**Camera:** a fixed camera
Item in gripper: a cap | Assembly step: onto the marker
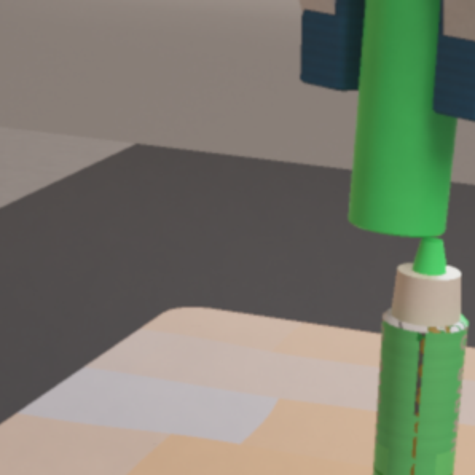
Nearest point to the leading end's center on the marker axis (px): (432, 236)
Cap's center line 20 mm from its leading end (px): (409, 95)
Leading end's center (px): (396, 226)
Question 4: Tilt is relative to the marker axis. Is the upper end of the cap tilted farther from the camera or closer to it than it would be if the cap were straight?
farther
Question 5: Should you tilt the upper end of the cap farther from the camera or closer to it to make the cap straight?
closer
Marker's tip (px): (431, 240)
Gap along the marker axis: 0.5 mm
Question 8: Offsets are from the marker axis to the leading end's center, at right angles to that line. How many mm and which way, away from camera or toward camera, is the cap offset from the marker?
4.8 mm away from the camera.
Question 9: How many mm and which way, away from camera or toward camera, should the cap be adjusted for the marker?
4.8 mm toward the camera.
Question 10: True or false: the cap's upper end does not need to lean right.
true
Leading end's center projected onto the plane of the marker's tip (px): (396, 229)
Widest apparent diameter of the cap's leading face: 97 px
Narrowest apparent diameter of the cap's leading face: 19 px
